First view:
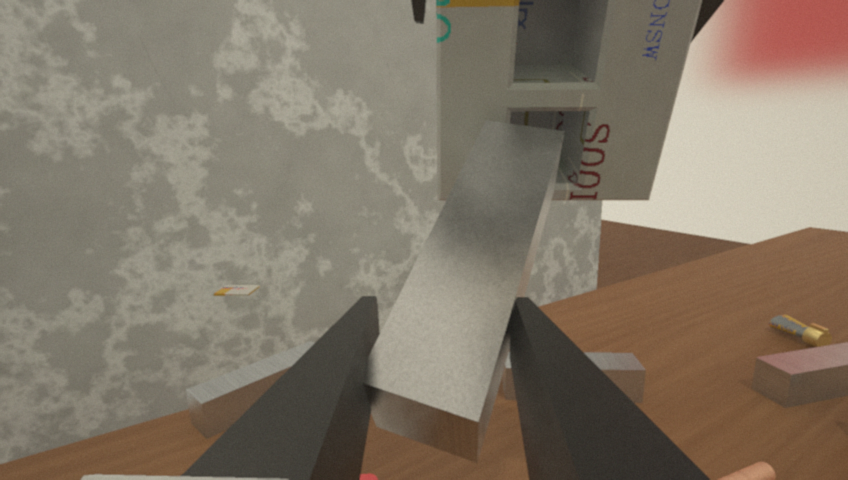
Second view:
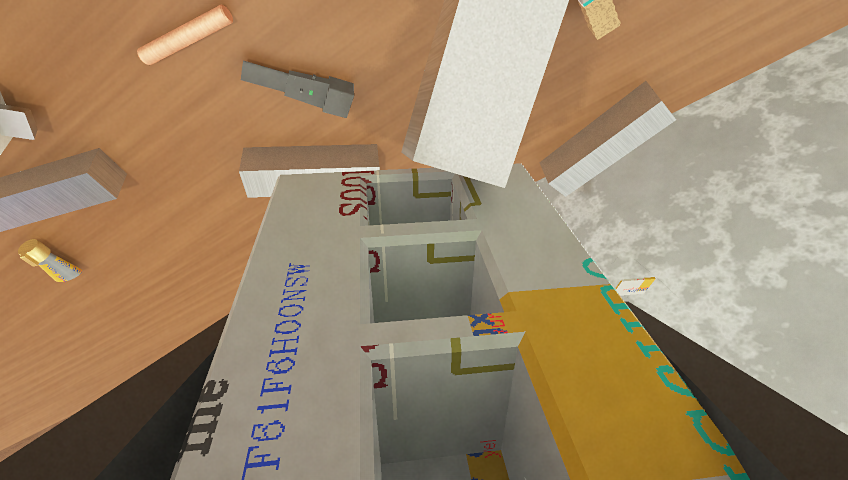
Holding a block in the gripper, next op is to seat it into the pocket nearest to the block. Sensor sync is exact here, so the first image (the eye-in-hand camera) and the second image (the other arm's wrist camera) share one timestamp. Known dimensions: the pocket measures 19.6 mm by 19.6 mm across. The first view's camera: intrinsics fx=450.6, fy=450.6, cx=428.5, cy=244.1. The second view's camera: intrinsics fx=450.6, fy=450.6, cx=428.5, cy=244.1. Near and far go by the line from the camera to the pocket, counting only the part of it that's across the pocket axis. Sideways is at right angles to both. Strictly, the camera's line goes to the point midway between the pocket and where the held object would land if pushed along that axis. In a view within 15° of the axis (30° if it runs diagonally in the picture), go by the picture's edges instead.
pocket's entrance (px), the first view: [546, 150]
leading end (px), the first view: [521, 157]
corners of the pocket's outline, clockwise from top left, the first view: [511, 112], [591, 112], [578, 185], [505, 185]
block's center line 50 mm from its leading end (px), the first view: [458, 322]
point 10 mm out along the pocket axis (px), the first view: [554, 164]
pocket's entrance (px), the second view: [413, 195]
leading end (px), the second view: [449, 168]
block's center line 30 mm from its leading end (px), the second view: [497, 15]
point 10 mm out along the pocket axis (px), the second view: [412, 150]
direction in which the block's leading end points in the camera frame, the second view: [-0.29, 0.93, 0.22]
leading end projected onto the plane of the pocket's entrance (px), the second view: [448, 194]
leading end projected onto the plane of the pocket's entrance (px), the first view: [517, 149]
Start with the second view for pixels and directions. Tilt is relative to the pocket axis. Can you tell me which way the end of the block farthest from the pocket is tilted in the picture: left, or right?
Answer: Right
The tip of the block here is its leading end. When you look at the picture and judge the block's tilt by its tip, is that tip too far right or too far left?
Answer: The tip is too far left.
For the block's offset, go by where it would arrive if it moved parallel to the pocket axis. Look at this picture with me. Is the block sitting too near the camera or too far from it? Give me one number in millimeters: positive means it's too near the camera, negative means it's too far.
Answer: -1 mm
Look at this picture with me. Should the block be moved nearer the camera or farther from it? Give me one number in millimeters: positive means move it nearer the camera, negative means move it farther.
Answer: +1 mm
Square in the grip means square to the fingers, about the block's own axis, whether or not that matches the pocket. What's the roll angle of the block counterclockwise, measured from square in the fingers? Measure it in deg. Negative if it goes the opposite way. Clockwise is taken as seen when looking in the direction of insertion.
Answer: 3
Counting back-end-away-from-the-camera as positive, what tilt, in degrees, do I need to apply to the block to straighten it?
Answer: -20 degrees
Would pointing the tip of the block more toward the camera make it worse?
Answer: Yes
